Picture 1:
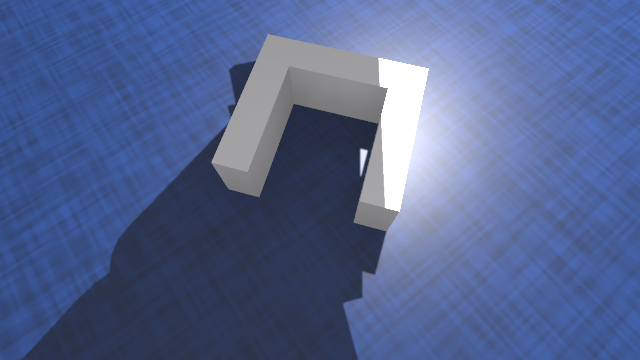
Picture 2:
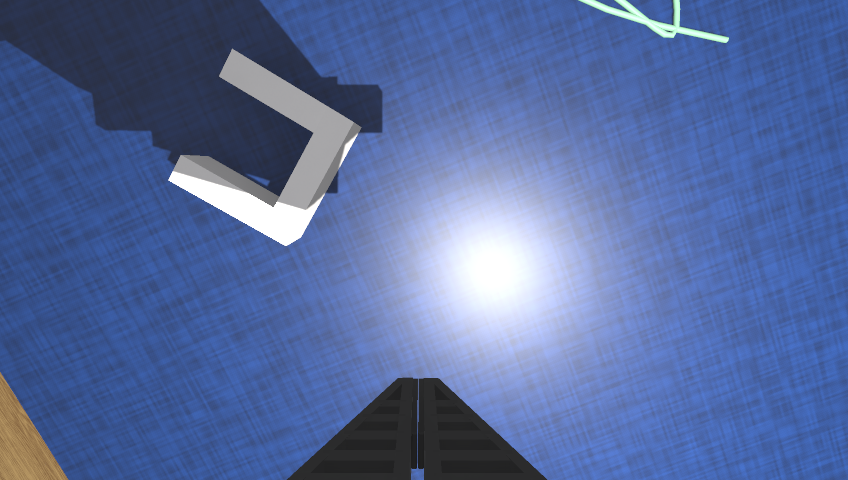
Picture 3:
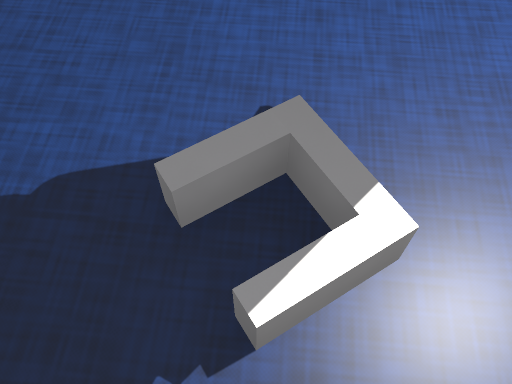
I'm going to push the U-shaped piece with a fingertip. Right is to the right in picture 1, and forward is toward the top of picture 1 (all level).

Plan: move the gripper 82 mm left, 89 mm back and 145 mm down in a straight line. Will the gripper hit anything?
Yes.
